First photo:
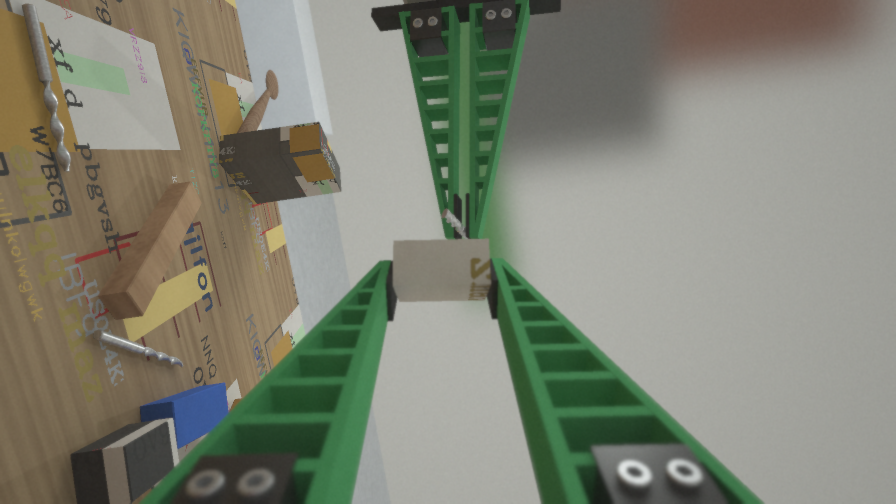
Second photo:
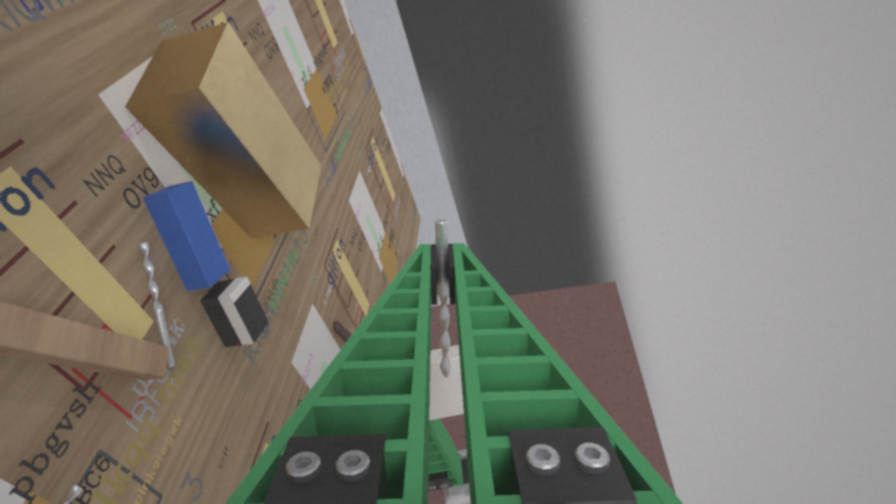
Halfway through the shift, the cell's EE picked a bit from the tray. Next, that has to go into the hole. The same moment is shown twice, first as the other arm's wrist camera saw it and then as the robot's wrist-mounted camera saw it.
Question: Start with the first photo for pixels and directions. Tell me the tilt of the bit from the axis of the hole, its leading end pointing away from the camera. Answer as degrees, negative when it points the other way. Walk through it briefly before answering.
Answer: Leading end at [444, 213]
50 mm back along its center line: [464, 232]
If it were straight, that would be at [444, 249]
The difference has a component of 16.1 px farther from the camera
At about 1.82 px/mm, that's 16.1 / 1.82 = 8.8 mm
Its tail end leans asin(8.8 / 50) = 10° that way, so its leading end points closer to the camera
Answer: -10
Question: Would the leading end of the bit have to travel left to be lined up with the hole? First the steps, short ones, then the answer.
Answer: Leading end at [444, 213], hole at [436, 285]
Gap along the axis ≈ 2.5 mm
Pushed straight in, it lands at [444, 211]
Its miss has a component of 9.8 px right
Scale that way ≈ 2.43 px/mm
Offset = 9.8 / 2.43 = 4.0 mm
Answer: yes
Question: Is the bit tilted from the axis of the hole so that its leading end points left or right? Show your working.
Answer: Leading end at [444, 213]
50 mm back along its center line: [464, 232]
If it were straight, that would be at [444, 249]
The difference has a component of 20.0 px right
At about 1.92 px/mm, that's 20.0 / 1.92 = 10.4 mm
Its tail end leans asin(10.4 / 50) = 12° that way, so its leading end points left
Answer: left
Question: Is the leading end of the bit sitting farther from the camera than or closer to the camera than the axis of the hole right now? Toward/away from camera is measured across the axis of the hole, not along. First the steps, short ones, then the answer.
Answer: The first photo: leading end at [444, 213], hole at [436, 285]
The second photo: leading end at [445, 374], hole at [442, 352]
Let g be the gap along the axis, d the offset away from the first photo's camera, and s the offset to the right in the first photo
s ≈ 4.0 mm
In the first photo it looks -30.4 mm out along the axis: 0.24 g - 0.97 d + 0.04 s = -30.4
In the second photo it looks -8.9 mm out along the axis: 0.94 g - 0.34 d - 0.05 s = -8.9
Solving: g = 2.4 mm, d = 32.1 mm
Answer: farther
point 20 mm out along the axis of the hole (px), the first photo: [437, 296]
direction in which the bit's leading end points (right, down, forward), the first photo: [-0.20, -0.11, -0.97]
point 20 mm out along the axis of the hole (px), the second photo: [432, 313]
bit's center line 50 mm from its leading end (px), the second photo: [442, 261]
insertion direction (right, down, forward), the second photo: [0.23, 0.96, 0.18]
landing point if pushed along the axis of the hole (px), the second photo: [446, 380]
